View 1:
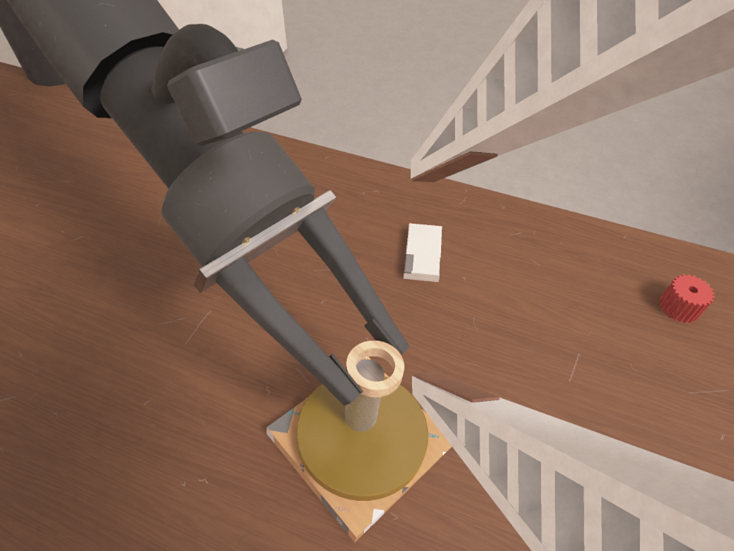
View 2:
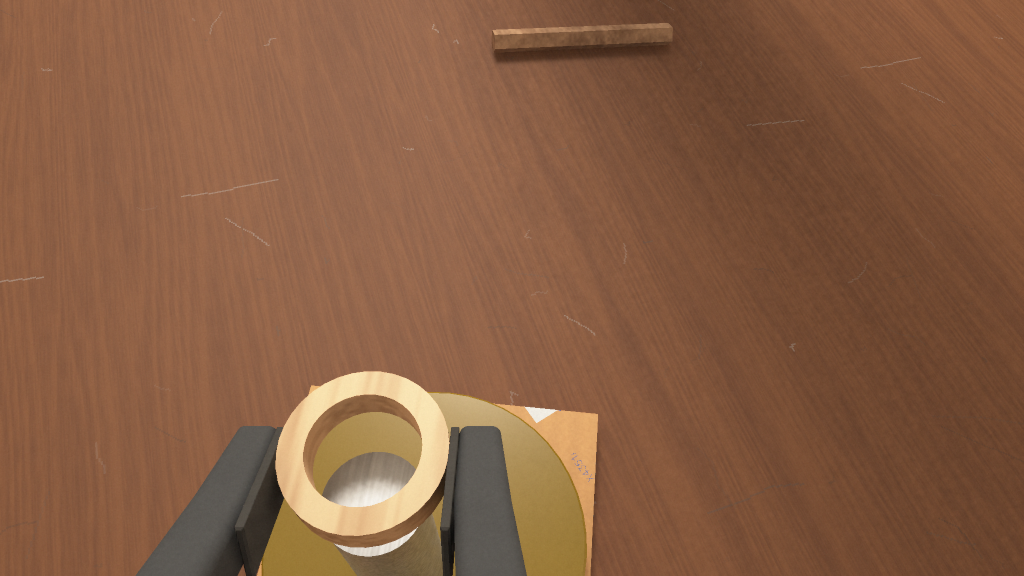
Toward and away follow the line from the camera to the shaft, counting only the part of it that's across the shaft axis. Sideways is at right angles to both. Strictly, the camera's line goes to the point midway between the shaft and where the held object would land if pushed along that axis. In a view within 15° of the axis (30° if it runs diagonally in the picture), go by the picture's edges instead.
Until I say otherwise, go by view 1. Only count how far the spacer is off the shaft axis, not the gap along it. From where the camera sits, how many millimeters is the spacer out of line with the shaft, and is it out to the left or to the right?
3.9 mm, to the right
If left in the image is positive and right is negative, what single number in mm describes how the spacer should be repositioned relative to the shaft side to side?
+3.9 mm
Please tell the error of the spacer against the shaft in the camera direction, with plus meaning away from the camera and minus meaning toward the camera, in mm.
-2.7 mm
